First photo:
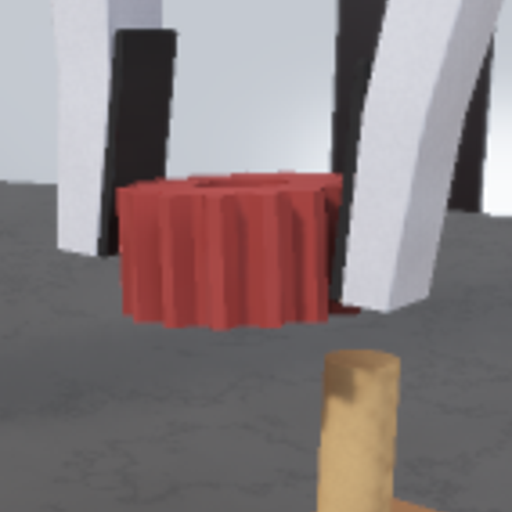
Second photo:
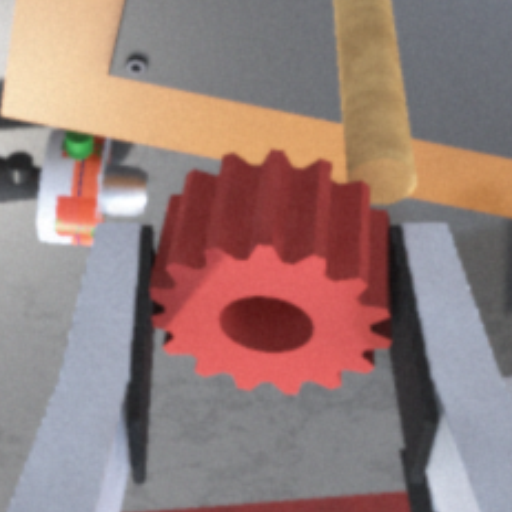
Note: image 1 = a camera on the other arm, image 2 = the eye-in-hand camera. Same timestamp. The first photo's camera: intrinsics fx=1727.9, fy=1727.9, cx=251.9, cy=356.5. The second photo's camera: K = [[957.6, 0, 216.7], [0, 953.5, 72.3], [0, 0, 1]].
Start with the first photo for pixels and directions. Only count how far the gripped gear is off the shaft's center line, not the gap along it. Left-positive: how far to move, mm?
-16.1 mm

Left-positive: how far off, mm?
16.1 mm

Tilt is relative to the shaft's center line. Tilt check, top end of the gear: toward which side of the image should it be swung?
Right

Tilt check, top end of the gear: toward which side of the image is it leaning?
Left

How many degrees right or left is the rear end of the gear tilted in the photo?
4.3° left.

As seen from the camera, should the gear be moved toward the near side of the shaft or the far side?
near

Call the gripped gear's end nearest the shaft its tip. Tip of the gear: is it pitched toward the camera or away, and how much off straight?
Toward, 3.6°
